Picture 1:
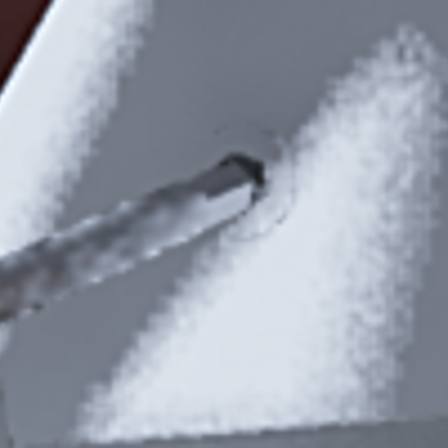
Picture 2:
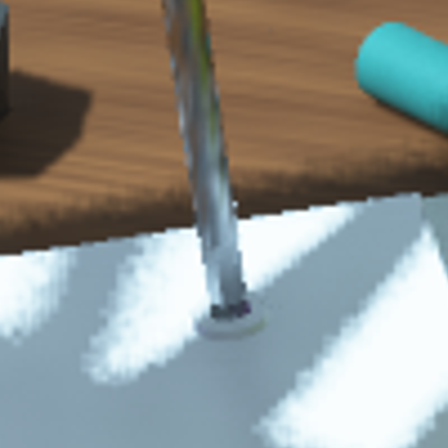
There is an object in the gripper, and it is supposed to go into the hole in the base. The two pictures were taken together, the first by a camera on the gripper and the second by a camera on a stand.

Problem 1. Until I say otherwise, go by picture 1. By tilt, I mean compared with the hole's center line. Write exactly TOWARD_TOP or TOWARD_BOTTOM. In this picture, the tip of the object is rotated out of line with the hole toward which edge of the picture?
TOWARD_BOTTOM

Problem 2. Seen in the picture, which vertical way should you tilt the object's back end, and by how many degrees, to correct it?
Down, 2°

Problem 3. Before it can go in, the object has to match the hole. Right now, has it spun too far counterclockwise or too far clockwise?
clockwise

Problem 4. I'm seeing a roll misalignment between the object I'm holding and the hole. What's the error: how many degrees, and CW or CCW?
21° CW

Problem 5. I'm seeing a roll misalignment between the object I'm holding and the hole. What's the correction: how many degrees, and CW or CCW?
21° CCW
